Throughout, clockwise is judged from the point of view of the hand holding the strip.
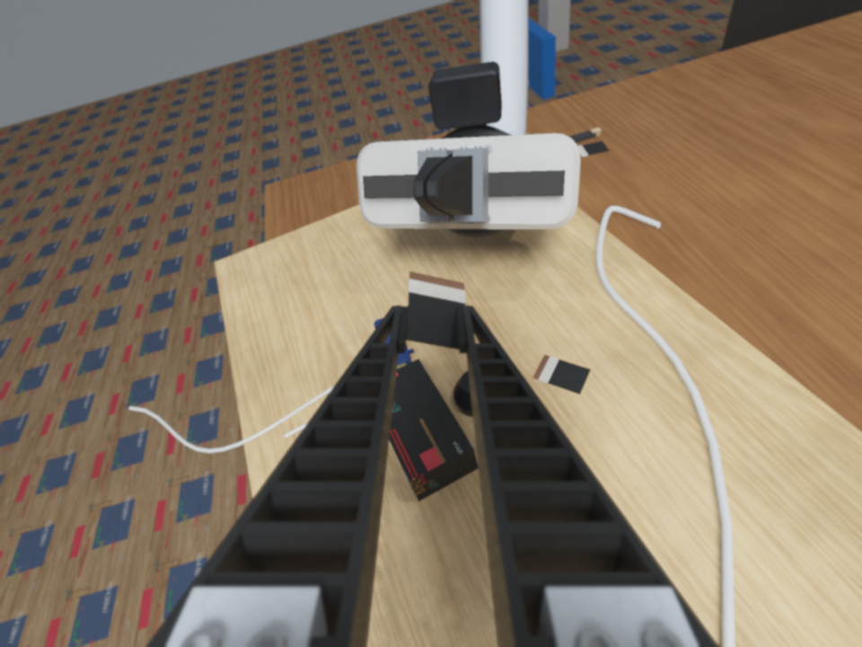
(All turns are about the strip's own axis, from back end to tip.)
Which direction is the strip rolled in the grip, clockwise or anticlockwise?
clockwise
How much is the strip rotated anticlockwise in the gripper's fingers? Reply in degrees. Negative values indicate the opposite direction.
-17
